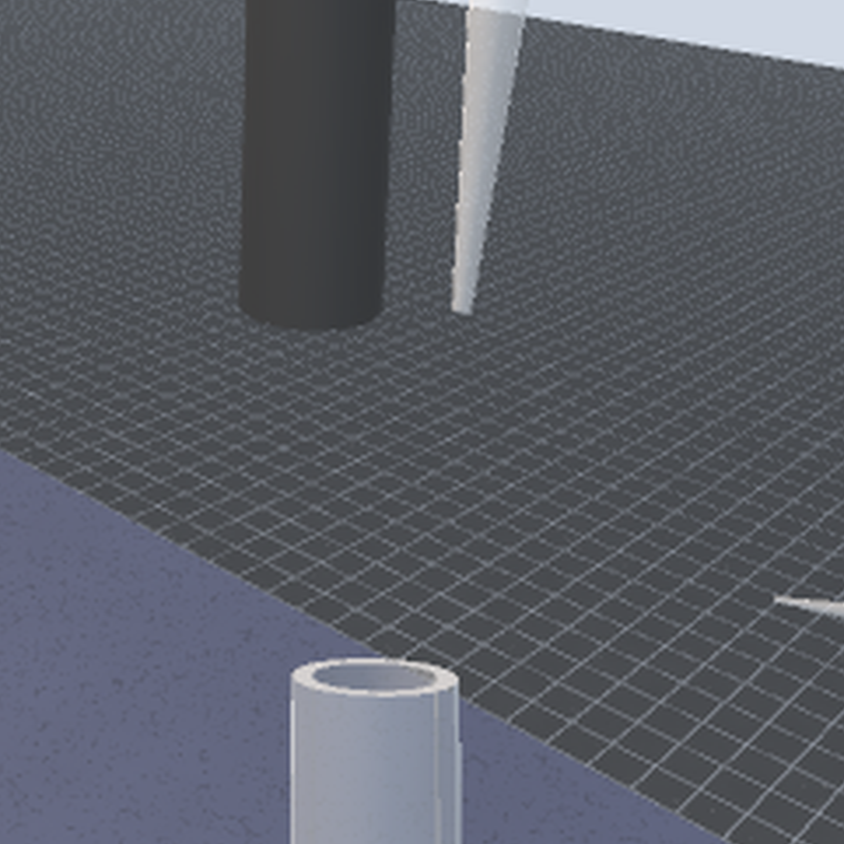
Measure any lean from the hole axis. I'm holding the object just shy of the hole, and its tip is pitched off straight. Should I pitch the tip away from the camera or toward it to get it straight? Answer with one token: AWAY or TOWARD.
AWAY
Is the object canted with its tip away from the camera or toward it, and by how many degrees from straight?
Tip toward the camera, 8°
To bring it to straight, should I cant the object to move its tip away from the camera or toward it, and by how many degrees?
Tip away from the camera, 8°
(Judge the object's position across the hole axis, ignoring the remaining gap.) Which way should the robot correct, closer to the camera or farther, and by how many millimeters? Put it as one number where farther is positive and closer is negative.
+13.1 mm
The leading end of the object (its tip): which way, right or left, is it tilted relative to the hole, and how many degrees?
Left, 8°
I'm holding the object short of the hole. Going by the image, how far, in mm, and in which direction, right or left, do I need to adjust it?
7.1 mm, left
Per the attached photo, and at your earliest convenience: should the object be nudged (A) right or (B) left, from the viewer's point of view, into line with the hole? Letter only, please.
B
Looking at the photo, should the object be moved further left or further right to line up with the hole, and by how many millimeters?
Further left, 7.1 mm
